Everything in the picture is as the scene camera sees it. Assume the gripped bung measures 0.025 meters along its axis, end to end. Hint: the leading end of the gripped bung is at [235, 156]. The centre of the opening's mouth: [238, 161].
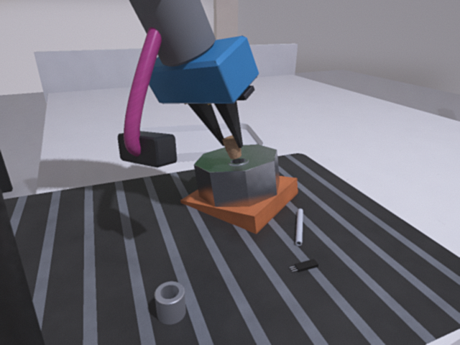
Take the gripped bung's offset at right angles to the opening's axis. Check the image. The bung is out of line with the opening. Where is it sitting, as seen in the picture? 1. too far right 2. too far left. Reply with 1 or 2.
2
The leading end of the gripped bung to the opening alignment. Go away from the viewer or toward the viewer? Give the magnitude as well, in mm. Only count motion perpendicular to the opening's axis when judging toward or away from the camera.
Unclear from this view: somewhere between 1.0 mm away and 17.0 mm away. I'd look again from closer, or from another side.
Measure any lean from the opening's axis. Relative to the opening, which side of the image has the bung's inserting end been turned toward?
Right
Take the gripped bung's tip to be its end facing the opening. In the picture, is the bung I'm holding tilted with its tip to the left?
No
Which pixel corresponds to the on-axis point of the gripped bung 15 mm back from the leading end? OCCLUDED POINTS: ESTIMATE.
[232, 145]
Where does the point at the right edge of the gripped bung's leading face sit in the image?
[241, 155]
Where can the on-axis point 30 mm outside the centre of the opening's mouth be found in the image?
[235, 137]
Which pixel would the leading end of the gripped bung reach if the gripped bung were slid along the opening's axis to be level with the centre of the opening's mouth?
[236, 162]
